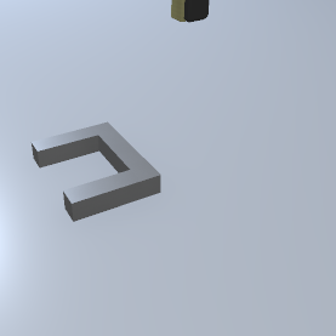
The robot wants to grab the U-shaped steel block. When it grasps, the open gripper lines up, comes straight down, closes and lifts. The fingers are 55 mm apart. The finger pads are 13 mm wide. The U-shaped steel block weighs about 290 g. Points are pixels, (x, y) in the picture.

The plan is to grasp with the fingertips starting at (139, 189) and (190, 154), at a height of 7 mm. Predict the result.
A finger hits the U-shaped steel block on the way in.
